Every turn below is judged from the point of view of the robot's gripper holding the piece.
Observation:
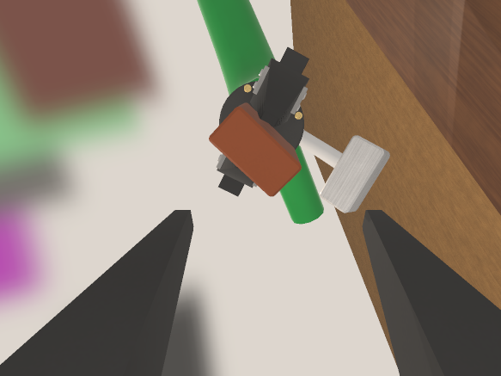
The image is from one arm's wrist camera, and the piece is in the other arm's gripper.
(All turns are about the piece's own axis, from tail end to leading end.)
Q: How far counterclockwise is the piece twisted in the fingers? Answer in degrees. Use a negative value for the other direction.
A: +17
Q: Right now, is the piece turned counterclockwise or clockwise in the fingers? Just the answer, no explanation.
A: counterclockwise
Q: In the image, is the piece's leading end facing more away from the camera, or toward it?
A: toward
